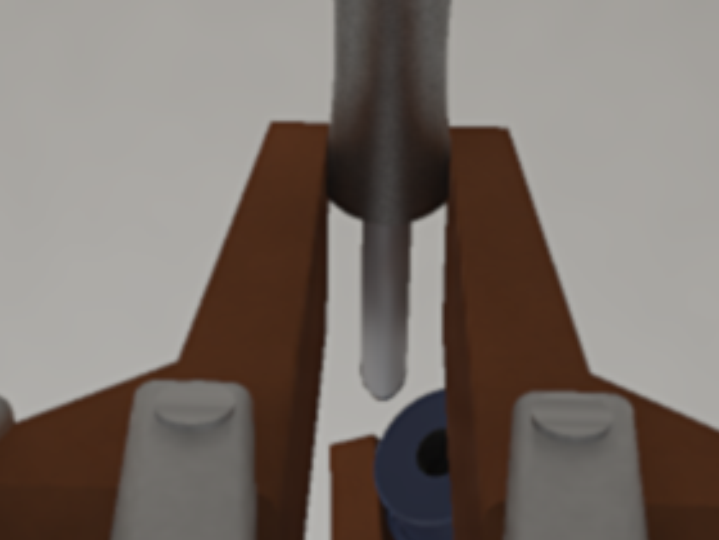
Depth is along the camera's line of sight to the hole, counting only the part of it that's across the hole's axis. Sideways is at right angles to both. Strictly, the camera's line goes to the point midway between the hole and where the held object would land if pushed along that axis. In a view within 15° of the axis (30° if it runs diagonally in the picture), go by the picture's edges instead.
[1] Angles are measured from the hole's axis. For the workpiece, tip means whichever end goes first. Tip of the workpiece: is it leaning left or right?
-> Left.
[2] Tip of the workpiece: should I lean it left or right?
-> Right.
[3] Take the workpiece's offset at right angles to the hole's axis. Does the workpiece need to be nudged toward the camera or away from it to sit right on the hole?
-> Toward it
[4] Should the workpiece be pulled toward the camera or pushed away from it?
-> pulled
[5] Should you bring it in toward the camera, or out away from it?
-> In toward the camera
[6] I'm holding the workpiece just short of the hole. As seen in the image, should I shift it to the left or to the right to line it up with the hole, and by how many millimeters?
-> To the right, 1 mm
